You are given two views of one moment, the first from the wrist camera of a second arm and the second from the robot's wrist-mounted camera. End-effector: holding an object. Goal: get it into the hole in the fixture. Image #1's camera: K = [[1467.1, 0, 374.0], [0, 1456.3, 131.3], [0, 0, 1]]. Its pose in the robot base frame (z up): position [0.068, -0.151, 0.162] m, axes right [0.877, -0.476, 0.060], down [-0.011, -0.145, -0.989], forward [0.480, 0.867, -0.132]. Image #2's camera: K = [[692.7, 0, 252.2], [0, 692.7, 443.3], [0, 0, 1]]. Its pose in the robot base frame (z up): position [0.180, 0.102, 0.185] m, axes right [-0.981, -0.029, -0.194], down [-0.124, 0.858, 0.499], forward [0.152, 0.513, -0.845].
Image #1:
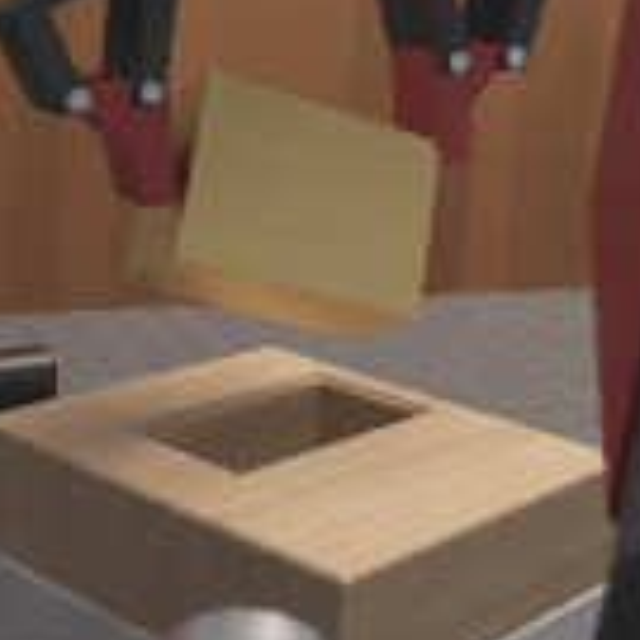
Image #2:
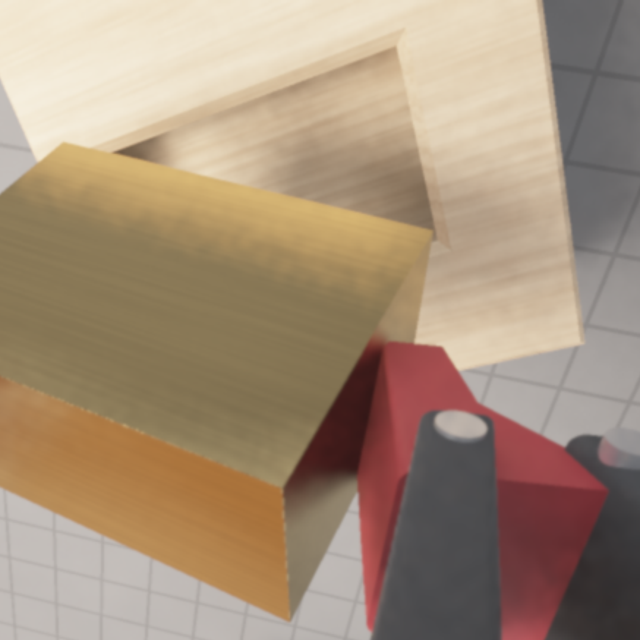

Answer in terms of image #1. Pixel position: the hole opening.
(284, 417)

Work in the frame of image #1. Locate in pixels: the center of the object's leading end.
(270, 301)

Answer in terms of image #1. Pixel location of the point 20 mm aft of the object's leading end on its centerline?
(284, 215)

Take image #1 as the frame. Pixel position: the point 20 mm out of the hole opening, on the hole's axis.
(289, 329)

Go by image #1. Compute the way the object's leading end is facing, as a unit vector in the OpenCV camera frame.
[-0.13, 0.93, -0.34]

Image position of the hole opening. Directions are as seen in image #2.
(256, 202)

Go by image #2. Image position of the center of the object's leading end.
(239, 272)

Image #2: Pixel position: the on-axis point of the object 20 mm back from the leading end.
(171, 357)

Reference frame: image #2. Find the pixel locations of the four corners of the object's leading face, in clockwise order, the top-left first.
(63, 141), (433, 230), (405, 397), (110, 300)

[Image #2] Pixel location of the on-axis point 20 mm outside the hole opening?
(232, 228)

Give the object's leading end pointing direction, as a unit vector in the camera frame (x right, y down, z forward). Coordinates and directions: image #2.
[0.47, -0.72, 0.51]

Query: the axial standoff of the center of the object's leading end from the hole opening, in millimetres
25.3

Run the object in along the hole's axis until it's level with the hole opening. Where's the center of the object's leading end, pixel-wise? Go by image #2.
(267, 233)

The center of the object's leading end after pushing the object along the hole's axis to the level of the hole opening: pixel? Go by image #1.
(264, 411)

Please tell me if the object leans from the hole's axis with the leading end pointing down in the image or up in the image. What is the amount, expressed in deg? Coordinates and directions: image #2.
21.2° up

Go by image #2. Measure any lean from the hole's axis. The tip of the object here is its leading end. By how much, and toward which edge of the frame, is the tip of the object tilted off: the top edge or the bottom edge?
21.2° toward the top edge

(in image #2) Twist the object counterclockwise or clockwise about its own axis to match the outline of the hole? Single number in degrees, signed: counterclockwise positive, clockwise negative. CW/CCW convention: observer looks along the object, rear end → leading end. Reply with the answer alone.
22.9

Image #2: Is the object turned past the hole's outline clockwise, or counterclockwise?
clockwise

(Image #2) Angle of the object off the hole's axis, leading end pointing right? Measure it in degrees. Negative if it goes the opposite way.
17.4

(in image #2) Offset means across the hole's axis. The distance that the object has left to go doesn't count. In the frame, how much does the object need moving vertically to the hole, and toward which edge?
5.4 mm, toward the top edge

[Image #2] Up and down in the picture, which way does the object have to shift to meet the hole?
Up

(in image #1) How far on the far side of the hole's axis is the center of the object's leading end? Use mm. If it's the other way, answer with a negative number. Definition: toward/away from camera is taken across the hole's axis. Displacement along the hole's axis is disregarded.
3.8
